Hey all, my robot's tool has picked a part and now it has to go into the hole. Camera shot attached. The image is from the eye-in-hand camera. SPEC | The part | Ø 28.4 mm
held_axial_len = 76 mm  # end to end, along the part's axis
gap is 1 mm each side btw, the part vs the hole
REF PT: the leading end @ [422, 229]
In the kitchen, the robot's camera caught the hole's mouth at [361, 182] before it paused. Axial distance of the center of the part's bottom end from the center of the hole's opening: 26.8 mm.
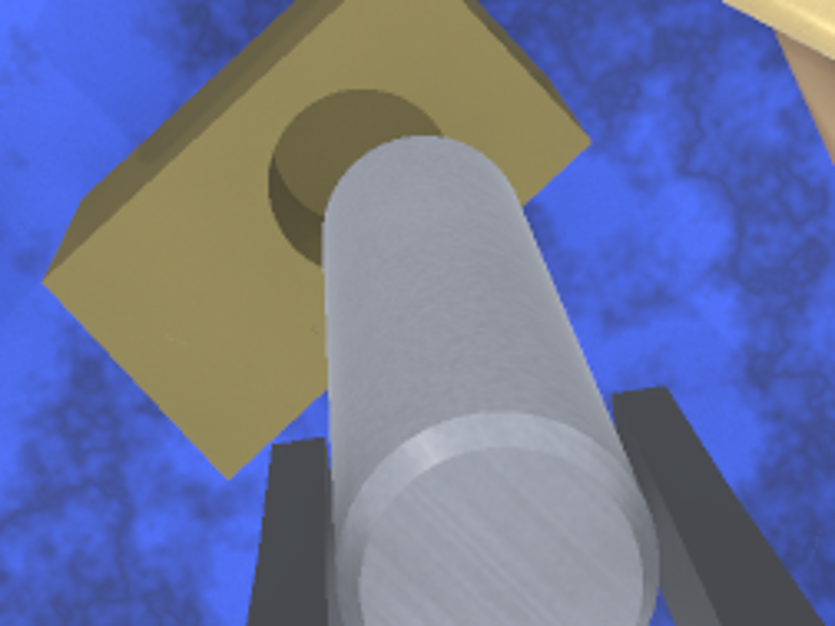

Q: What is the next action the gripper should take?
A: Move the part 8 mm to the left and 1 mm away from the viewer. Then slide it straight in.
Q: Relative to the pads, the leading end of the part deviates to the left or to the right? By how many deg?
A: 0°
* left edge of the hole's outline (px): [269, 198]
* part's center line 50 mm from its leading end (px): [464, 420]
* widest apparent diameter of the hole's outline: 188 px
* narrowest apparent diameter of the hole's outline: 186 px
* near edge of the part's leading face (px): [408, 146]
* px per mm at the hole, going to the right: 6.2
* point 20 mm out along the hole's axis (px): [367, 228]
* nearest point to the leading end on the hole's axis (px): [369, 246]
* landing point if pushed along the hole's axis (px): [408, 168]
